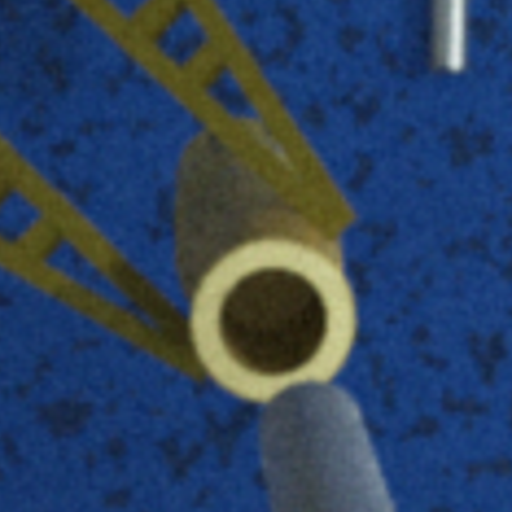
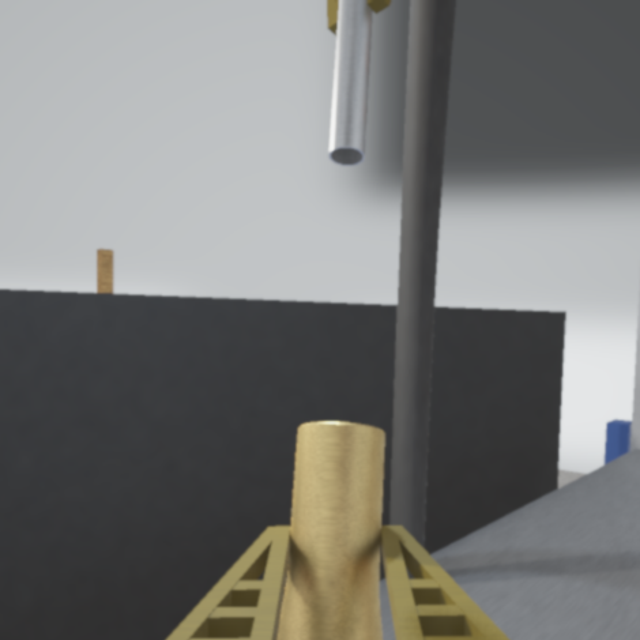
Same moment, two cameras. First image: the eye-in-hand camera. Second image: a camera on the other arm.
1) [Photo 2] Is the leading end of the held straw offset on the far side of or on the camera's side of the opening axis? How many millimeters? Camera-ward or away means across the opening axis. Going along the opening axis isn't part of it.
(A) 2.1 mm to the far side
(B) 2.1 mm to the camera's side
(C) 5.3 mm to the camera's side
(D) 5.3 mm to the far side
B
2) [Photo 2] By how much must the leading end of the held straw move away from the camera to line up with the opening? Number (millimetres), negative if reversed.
2.1
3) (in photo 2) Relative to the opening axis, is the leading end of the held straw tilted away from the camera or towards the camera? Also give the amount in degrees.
0.0 deg
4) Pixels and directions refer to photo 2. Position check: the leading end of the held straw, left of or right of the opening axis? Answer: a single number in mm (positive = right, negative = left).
-2.7
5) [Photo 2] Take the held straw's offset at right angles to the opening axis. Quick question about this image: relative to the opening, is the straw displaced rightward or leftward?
It's displaced leftward.
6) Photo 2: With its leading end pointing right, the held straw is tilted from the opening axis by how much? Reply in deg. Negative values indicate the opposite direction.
0.0
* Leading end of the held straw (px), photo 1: (310, 430)
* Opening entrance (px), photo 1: (273, 321)
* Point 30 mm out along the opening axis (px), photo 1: (285, 374)
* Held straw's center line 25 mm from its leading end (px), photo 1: (329, 505)
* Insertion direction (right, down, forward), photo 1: [-0.10, -0.07, 0.99]
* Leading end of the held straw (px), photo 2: (346, 156)
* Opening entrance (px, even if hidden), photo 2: (341, 430)
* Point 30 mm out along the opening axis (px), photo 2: (348, 307)
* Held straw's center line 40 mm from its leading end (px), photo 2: (354, 24)
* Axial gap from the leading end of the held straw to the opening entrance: 69.8 mm
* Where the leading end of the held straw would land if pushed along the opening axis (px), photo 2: (330, 427)
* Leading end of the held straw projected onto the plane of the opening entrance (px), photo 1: (275, 293)
